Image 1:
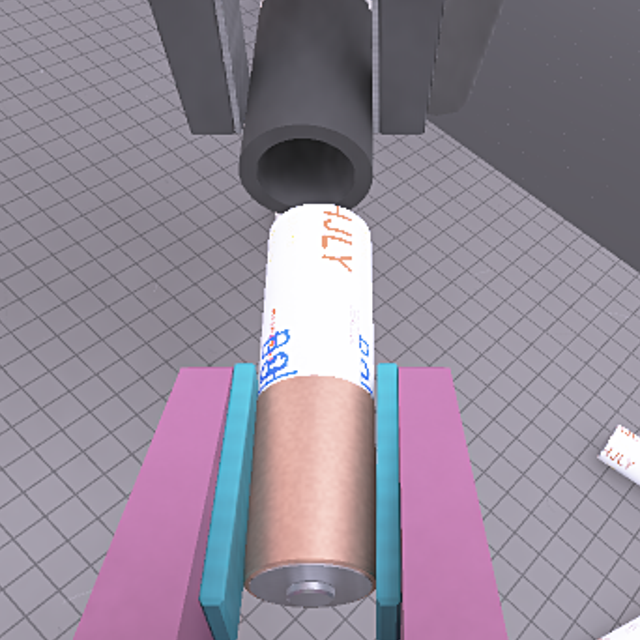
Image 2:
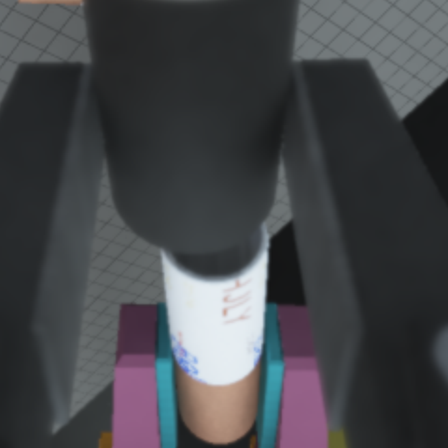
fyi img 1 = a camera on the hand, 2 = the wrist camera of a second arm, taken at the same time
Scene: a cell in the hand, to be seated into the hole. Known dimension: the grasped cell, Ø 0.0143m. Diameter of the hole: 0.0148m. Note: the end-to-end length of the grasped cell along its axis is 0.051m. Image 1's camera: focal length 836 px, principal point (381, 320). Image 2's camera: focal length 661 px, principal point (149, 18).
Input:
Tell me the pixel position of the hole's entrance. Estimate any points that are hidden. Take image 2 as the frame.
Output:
(192, 178)

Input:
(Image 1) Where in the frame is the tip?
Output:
(320, 237)

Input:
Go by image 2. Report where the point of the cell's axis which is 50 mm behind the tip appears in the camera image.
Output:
(217, 399)

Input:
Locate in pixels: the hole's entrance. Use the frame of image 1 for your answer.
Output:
(306, 175)

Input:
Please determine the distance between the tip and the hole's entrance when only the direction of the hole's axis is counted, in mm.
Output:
12 mm

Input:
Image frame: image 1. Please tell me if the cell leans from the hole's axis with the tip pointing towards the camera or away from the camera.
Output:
away

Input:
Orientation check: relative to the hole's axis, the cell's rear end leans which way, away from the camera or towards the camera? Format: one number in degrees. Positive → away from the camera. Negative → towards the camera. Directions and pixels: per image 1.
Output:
-3

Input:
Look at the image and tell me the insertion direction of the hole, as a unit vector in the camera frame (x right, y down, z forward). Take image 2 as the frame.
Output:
[-0.05, -0.76, -0.64]

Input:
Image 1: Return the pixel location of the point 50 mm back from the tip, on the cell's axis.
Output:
(311, 587)

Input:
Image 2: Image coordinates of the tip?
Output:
(213, 233)

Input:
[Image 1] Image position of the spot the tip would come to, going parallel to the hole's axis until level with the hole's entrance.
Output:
(323, 175)

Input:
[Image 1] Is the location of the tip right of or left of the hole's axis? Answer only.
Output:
right

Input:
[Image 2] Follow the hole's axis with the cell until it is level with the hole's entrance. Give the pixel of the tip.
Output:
(214, 177)

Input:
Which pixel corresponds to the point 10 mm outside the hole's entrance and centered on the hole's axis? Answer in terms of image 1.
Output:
(302, 226)

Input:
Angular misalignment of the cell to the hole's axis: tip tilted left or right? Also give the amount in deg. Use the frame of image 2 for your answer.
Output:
left, 1°

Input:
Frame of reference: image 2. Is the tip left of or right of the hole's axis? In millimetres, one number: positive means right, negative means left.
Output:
+3

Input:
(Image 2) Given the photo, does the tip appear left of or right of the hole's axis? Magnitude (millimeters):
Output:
right, 3 mm
